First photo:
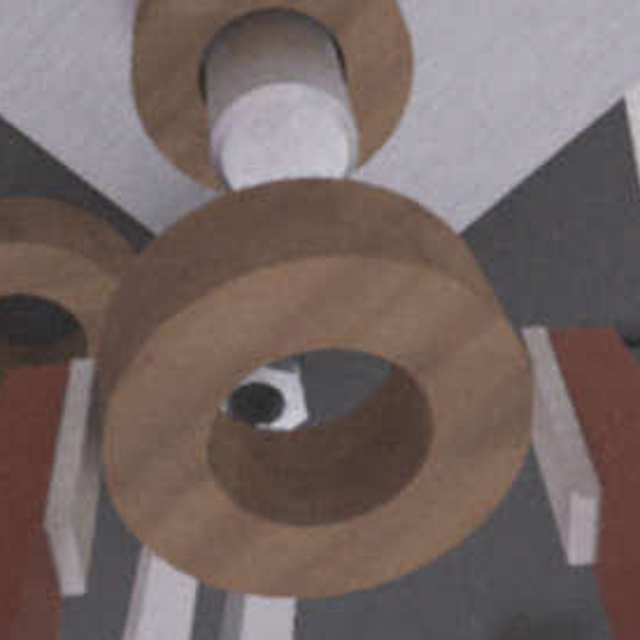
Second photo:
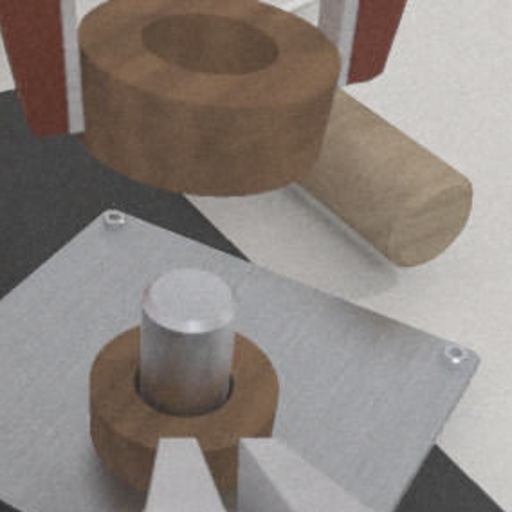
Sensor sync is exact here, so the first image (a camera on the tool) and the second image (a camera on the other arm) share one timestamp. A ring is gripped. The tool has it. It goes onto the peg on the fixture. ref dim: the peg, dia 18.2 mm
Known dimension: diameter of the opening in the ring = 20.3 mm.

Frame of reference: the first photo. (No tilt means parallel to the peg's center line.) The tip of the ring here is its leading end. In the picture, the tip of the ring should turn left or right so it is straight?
right
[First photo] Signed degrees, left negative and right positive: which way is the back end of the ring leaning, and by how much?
+4°
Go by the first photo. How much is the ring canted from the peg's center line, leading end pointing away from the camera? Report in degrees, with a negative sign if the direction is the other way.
0
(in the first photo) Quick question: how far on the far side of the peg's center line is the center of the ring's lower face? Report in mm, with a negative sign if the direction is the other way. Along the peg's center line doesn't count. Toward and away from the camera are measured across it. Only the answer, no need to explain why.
+2.0
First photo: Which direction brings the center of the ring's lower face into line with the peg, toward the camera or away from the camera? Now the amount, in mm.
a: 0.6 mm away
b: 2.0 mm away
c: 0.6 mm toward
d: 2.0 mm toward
d
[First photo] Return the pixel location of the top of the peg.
(285, 156)
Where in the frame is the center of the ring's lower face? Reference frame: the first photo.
(296, 348)
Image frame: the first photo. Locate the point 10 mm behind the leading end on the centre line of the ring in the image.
(314, 413)
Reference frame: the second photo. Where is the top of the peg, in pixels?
(190, 294)
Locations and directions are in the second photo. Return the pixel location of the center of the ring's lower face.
(197, 130)
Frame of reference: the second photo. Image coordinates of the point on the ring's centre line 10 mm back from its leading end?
(206, 68)
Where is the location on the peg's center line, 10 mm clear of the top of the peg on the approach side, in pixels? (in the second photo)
(194, 250)
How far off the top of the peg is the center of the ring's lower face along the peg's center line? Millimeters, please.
34.9 mm
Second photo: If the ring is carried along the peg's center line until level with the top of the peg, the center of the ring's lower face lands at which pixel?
(185, 303)
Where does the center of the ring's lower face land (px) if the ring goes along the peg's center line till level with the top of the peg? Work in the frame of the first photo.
(271, 173)
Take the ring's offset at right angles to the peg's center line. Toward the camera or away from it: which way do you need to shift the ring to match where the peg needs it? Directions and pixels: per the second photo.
Away
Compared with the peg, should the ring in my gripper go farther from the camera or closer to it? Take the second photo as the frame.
It should go farther from the camera.
